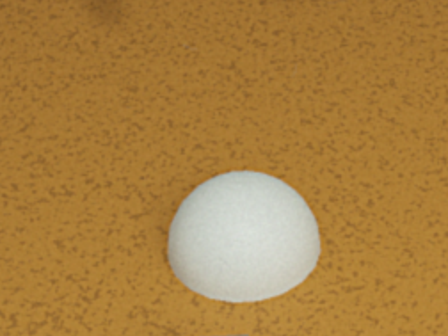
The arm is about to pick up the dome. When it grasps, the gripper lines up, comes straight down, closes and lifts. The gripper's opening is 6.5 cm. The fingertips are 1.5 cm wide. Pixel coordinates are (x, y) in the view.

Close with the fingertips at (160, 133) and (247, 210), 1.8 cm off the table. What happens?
A finger hits the dome on the way in.
